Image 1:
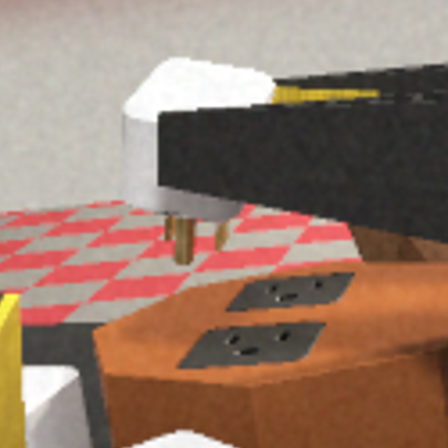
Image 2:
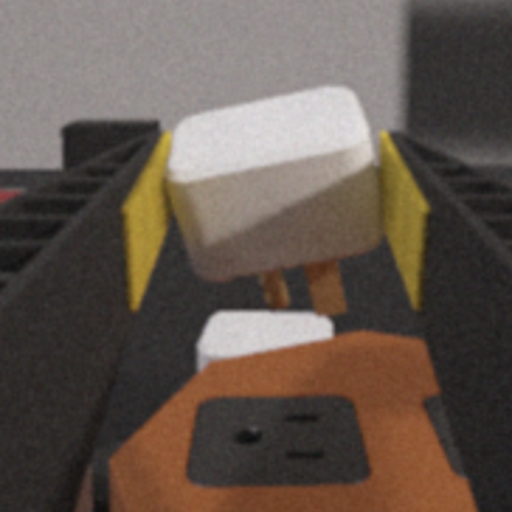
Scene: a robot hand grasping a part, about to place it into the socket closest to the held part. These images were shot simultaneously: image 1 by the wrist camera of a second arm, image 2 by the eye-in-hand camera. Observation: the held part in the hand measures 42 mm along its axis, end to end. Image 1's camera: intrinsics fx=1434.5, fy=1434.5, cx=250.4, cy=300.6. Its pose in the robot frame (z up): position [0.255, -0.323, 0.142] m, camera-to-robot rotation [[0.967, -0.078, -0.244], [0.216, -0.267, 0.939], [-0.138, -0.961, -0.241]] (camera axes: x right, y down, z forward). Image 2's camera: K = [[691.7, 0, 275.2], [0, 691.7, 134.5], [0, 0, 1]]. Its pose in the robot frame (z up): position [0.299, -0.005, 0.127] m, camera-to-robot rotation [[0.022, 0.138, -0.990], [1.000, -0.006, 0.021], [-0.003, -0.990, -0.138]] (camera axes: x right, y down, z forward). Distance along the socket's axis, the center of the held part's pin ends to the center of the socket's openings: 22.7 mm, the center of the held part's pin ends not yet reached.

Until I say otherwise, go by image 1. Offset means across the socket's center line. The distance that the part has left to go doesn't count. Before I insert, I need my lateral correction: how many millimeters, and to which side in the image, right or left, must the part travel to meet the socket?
12 mm, right

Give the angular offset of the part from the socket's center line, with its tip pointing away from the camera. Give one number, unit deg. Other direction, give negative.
17

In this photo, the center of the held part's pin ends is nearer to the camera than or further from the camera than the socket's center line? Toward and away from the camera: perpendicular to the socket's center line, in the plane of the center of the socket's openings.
further

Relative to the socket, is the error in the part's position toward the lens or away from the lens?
Away from the lens

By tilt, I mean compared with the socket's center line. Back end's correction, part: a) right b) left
b

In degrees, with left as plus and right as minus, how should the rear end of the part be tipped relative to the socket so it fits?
+12°
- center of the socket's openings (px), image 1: [253, 344]
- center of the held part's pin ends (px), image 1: [190, 251]
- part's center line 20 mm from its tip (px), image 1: [195, 176]
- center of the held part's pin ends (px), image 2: [305, 299]
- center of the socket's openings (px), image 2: [276, 435]
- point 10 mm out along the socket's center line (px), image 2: [276, 388]
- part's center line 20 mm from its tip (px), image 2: [286, 221]
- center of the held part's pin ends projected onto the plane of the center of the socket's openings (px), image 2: [304, 398]
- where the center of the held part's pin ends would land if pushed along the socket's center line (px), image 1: [203, 340]

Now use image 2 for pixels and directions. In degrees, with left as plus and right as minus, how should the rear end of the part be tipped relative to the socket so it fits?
-12°

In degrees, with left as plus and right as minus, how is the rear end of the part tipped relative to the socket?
+12°

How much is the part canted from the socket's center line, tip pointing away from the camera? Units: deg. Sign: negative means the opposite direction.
17
